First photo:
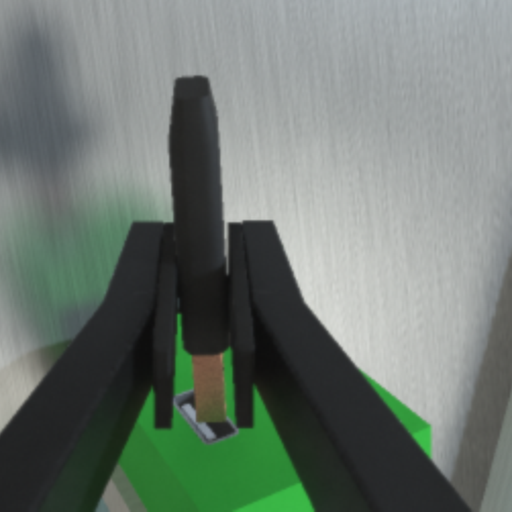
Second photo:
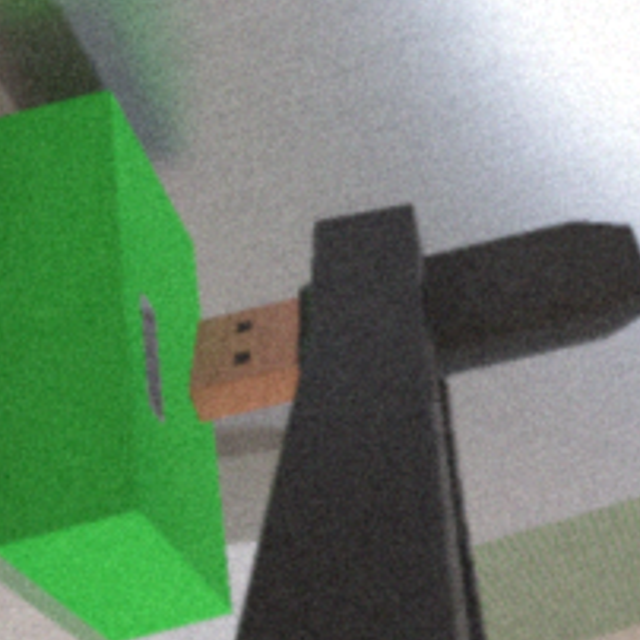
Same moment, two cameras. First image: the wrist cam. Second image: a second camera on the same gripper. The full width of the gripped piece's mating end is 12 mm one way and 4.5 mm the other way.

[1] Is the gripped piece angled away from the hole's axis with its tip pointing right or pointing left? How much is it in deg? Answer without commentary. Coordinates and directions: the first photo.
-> Right, 1 deg

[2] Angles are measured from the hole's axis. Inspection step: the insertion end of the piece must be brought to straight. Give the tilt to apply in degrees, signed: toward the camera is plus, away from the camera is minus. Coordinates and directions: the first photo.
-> 3°

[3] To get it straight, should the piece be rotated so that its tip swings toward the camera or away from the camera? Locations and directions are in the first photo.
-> Toward the camera

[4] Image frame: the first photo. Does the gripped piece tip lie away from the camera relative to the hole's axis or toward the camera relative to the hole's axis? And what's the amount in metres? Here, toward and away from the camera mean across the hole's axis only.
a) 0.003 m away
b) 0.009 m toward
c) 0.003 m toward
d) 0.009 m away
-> c

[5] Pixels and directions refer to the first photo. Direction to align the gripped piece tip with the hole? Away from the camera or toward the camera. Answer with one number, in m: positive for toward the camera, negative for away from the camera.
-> -0.003

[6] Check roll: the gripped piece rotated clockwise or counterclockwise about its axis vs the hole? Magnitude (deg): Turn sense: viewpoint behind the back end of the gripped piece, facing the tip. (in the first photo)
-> Clockwise, 27 deg

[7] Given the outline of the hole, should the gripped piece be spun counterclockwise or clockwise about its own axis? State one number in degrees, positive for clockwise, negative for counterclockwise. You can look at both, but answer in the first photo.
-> -27

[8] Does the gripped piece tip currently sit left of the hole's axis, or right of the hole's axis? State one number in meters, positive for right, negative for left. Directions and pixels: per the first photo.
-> 0.001

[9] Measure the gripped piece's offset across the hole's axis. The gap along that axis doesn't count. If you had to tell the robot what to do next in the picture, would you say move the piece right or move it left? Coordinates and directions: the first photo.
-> I'd say move it left.

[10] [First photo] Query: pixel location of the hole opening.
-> (203, 414)

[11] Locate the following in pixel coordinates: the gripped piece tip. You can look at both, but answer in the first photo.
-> (210, 396)

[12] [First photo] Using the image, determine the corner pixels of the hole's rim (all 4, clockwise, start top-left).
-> (172, 398), (199, 389), (237, 432), (207, 443)

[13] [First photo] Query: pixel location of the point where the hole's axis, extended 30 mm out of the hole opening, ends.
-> (196, 235)

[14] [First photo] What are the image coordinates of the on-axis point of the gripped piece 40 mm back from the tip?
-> (195, 152)

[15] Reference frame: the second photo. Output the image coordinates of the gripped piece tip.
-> (197, 370)

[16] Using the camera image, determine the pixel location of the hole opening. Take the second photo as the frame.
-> (151, 356)

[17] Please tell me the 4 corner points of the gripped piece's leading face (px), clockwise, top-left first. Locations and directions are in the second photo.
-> (196, 319), (208, 350), (199, 424), (186, 391)

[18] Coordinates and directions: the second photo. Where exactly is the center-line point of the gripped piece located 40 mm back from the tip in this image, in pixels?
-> (555, 285)

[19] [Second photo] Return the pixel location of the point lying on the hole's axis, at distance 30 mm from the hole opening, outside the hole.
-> (417, 289)

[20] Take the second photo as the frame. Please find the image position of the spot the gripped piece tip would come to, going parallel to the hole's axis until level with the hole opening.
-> (153, 381)

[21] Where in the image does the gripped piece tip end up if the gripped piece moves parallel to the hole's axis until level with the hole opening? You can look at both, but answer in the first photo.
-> (212, 425)

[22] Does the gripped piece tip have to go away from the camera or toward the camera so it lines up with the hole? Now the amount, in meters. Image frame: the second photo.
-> Away, 0.001 m

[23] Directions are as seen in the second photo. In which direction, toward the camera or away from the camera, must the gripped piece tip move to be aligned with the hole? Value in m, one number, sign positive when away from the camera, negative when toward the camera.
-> 0.001
